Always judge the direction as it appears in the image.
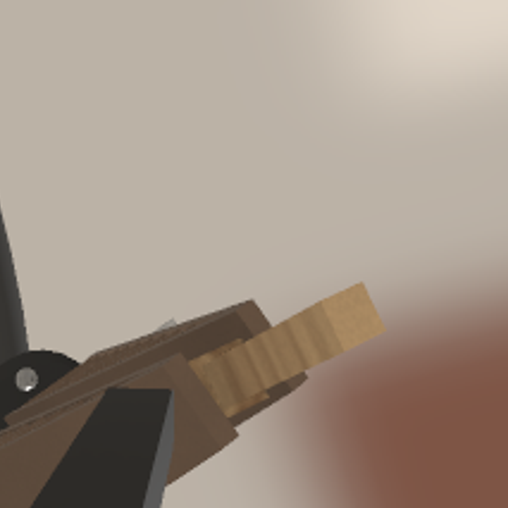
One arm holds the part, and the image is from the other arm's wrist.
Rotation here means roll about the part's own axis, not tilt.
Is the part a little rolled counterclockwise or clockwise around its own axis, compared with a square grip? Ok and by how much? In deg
Clockwise, 11°
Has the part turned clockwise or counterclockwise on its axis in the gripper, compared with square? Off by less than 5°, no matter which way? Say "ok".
Clockwise
